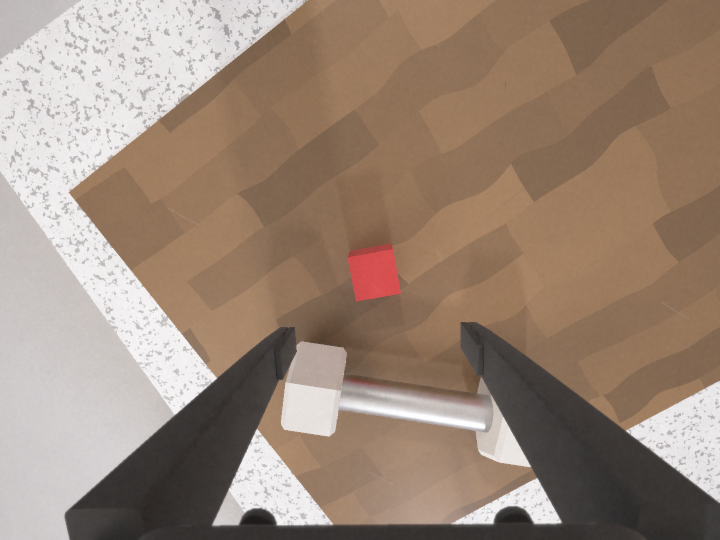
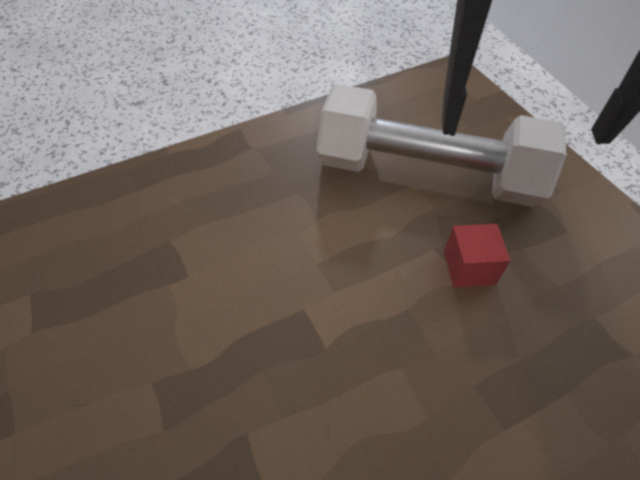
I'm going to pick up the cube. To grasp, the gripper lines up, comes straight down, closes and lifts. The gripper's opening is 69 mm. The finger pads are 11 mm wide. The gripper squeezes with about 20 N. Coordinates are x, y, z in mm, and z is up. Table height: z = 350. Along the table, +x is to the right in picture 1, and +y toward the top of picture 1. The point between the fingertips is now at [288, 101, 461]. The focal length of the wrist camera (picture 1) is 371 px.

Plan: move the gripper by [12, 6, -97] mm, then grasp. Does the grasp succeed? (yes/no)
yes
